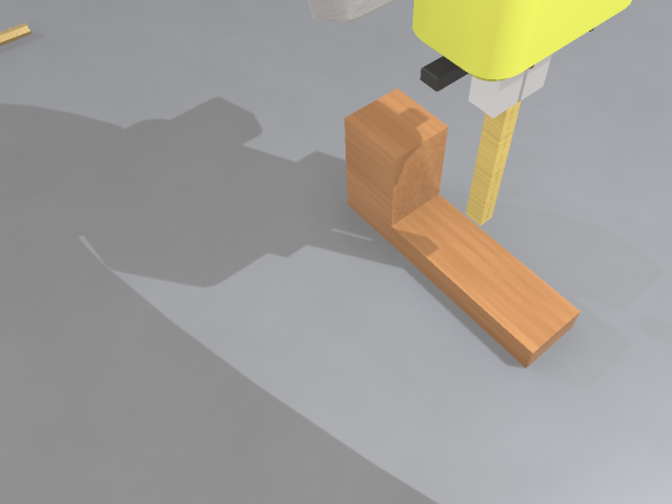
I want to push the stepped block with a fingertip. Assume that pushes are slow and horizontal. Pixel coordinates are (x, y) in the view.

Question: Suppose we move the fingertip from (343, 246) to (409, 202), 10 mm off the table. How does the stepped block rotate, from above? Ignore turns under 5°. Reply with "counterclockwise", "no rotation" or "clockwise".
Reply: clockwise
